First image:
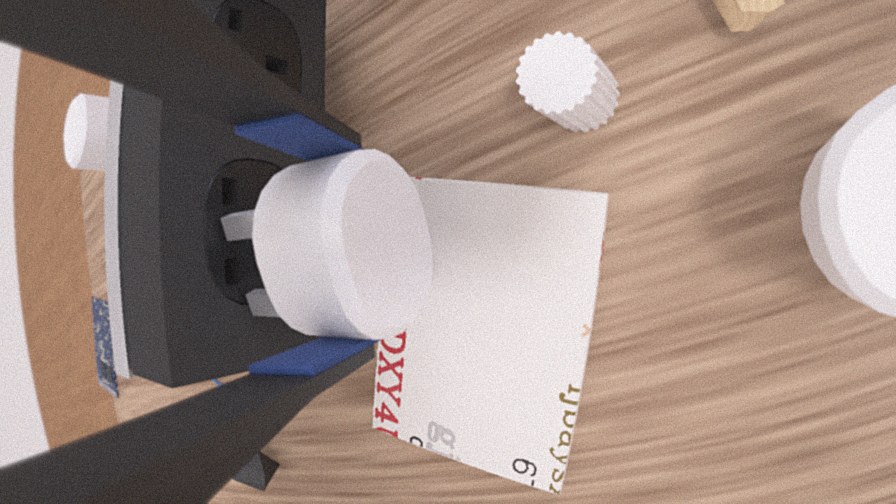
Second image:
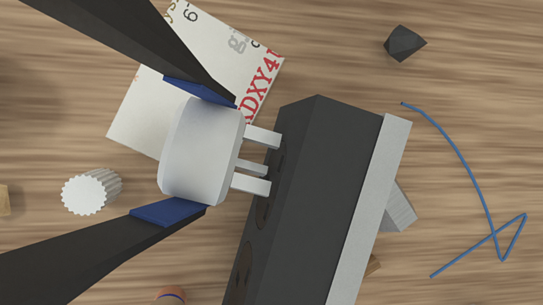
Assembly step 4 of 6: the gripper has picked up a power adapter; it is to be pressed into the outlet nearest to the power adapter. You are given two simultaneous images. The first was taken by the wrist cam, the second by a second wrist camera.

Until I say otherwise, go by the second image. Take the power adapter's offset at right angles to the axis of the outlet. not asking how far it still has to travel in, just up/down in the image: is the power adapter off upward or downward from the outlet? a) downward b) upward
b
